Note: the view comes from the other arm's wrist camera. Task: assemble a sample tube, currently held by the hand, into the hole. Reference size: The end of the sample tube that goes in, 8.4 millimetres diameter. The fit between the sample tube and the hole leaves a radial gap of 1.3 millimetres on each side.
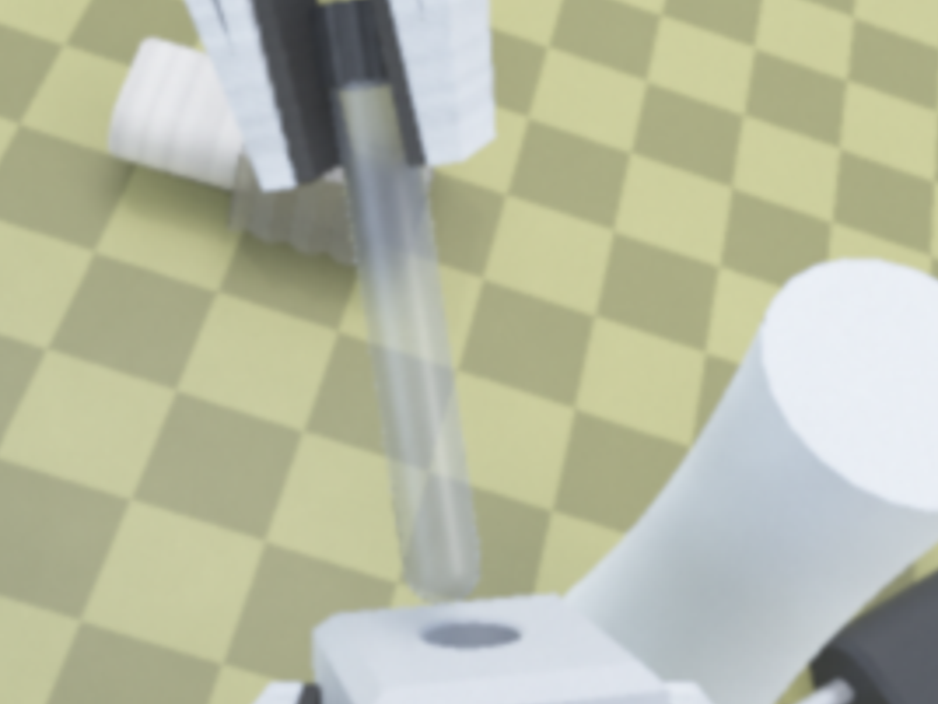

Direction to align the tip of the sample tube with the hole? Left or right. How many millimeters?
2.6 mm right
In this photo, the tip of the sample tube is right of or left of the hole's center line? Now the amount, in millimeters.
2.6 mm left
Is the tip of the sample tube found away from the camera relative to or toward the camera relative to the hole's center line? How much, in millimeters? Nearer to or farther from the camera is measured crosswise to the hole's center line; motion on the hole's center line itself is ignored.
1.1 mm away
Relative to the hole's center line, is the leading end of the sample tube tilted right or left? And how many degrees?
7 degrees right
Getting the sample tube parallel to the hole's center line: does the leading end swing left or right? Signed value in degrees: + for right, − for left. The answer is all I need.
-7
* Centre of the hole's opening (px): (471, 632)
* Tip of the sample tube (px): (447, 601)
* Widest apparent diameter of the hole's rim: 100 px
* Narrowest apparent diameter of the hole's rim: 29 px
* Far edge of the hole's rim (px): (470, 618)
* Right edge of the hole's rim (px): (521, 631)
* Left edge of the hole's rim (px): (420, 633)
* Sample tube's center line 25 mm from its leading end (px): (413, 375)
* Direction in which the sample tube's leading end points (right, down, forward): [0.14, 0.98, 0.16]
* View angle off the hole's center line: 73 degrees
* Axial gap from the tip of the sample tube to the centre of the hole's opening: 3.2 mm
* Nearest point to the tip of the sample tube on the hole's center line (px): (470, 604)
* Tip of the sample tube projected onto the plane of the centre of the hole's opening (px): (447, 629)
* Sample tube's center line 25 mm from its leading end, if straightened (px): (442, 373)
